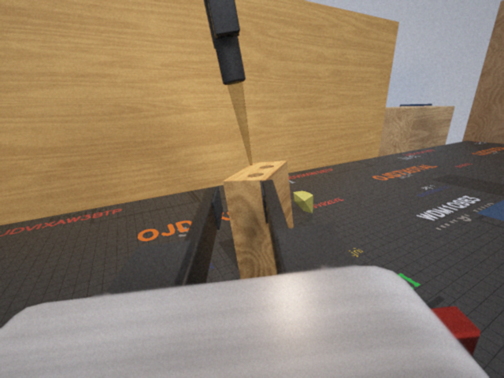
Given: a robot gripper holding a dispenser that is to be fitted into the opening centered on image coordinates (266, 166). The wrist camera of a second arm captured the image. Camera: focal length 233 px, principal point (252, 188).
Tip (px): (251, 164)
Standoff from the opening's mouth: 3.3 mm
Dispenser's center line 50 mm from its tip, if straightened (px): (240, 90)
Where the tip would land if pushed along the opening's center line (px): (251, 169)
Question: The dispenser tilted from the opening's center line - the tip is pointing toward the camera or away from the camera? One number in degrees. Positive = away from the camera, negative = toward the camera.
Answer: 2
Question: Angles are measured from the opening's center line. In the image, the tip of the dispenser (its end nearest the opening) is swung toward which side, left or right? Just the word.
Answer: right
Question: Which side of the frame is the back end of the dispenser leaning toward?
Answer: Left
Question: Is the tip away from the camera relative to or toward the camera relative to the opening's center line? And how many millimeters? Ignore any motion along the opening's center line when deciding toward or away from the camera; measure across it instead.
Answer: Can't tell exactly from this view: probably between 10.0 mm toward and 5.0 mm away. I'd look again from closer, or from another side.
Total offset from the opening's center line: 11.0 mm
